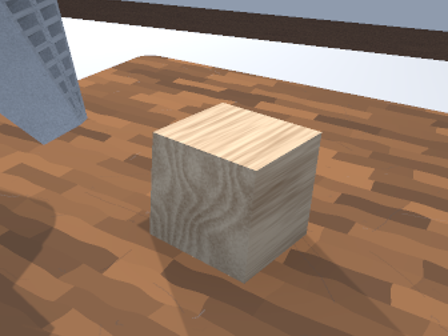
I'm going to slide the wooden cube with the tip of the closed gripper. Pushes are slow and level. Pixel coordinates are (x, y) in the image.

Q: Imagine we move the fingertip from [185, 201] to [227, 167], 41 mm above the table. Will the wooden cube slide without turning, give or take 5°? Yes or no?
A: Yes
